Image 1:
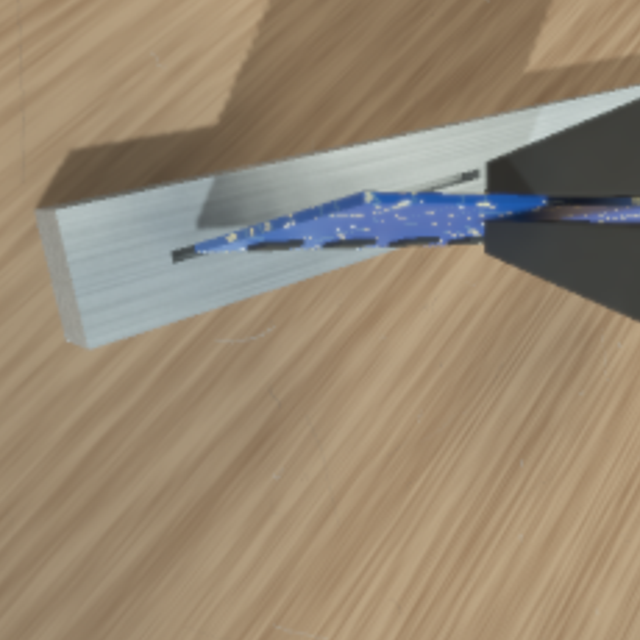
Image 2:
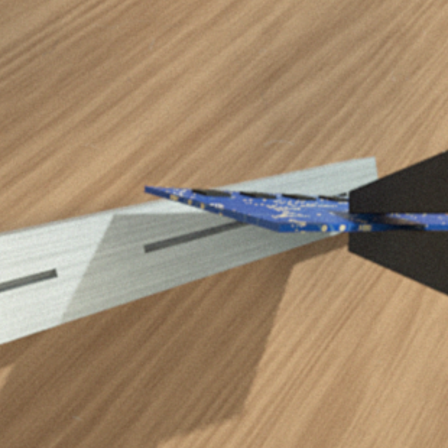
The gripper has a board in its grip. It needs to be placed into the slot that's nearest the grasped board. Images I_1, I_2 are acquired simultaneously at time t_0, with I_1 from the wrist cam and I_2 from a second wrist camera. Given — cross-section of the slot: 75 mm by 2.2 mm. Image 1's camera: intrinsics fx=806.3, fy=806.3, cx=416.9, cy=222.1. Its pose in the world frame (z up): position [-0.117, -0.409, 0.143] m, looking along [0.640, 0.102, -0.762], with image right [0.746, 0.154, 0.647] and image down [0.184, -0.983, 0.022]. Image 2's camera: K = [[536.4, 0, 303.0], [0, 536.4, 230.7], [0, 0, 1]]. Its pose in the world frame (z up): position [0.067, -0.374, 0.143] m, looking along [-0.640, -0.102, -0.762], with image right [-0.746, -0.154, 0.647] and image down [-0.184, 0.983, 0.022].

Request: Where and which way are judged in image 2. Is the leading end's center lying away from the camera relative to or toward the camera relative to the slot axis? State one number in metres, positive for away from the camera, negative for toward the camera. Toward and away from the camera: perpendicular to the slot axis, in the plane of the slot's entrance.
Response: -0.0026
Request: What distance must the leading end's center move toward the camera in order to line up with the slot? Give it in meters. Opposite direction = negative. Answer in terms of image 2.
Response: -0.0026
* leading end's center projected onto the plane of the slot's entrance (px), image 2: [252, 195]
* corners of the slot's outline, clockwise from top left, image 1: [175, 249], [476, 169], [477, 179], [178, 262]
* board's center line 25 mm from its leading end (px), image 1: [459, 225]
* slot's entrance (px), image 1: [348, 209]
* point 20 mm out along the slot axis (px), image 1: [413, 210]
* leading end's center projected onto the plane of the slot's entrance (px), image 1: [359, 242]
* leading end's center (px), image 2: [264, 194]
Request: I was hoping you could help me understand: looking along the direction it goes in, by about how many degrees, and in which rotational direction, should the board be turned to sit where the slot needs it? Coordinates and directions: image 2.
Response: 13° counterclockwise
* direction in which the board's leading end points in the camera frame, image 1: [-0.61, 0.14, 0.78]
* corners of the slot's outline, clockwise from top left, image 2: [146, 244], [344, 192], [345, 198], [148, 252]
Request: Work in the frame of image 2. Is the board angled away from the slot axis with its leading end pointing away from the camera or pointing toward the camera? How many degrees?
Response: 2 deg toward
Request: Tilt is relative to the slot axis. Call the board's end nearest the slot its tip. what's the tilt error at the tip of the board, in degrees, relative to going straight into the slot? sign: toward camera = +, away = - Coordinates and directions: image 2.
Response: +2°
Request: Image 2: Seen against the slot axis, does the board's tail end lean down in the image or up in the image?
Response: down
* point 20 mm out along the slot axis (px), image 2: [303, 218]
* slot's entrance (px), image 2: [260, 218]
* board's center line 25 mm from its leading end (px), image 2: [325, 208]
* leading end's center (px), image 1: [377, 243]
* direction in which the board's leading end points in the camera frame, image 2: [-0.67, -0.19, 0.72]
